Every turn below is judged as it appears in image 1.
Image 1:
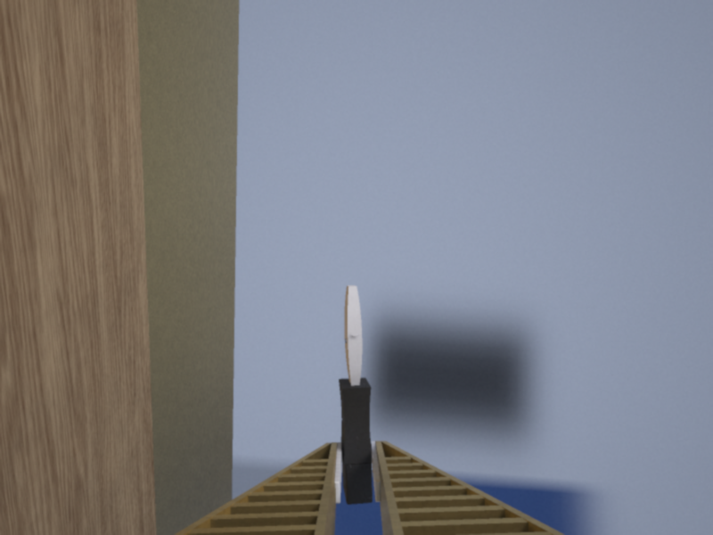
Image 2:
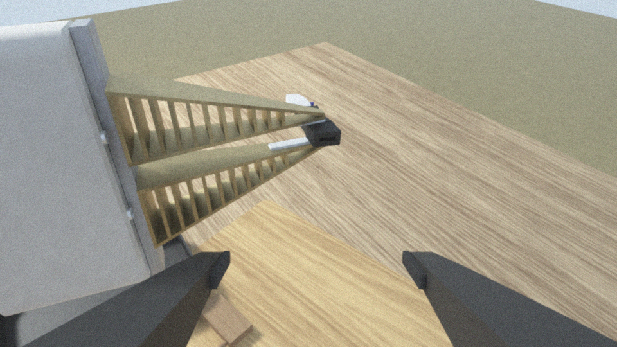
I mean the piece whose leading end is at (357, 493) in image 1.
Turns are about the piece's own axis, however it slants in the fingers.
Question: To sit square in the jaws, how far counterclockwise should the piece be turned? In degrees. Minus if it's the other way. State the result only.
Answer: -6
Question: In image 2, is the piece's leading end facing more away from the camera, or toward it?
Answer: toward
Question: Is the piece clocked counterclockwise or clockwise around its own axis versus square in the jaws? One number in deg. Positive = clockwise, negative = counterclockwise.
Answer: -6
